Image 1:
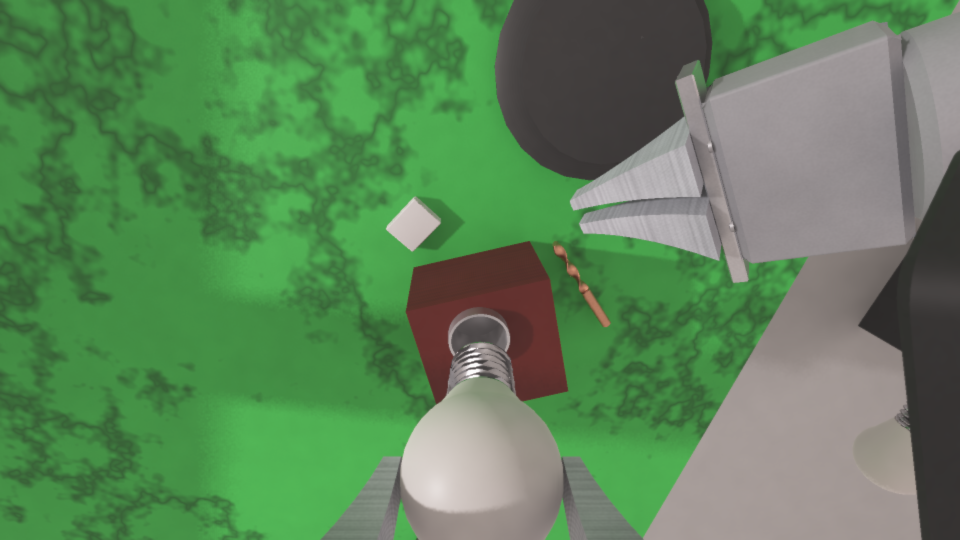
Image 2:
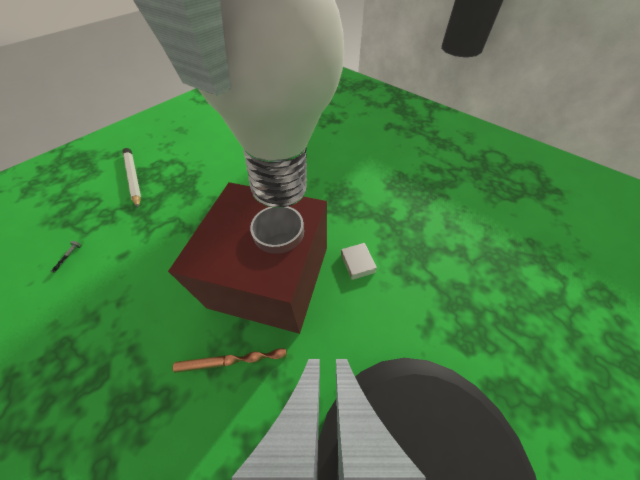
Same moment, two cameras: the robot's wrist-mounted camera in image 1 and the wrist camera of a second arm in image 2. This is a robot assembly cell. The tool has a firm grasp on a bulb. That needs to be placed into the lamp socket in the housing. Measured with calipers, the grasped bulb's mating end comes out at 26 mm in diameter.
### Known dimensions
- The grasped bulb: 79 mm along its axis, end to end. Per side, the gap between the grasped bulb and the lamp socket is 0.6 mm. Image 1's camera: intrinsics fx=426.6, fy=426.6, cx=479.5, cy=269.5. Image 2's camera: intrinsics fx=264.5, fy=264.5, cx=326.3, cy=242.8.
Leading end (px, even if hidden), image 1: (481, 367)
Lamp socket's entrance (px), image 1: (479, 341)
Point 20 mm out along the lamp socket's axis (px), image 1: (482, 366)
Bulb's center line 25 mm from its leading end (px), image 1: (481, 406)
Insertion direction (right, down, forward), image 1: [-0.07, -0.40, 0.92]
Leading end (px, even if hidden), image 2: (279, 189)
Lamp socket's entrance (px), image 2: (277, 224)
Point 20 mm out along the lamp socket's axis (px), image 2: (270, 200)
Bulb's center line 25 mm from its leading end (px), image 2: (274, 141)
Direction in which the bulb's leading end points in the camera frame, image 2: [-0.08, 0.60, 0.80]
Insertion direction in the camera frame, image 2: [0.00, 0.57, 0.82]
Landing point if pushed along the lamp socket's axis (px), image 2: (286, 226)
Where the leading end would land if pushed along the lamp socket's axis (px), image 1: (476, 331)

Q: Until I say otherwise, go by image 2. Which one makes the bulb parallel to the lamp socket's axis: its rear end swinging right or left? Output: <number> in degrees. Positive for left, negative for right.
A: 5

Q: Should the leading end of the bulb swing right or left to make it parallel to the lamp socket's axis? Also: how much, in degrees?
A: 5° right

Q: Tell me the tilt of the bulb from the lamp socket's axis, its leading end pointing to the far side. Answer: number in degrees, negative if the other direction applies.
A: -1

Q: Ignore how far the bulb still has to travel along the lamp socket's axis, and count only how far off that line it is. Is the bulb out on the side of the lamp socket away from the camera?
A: No
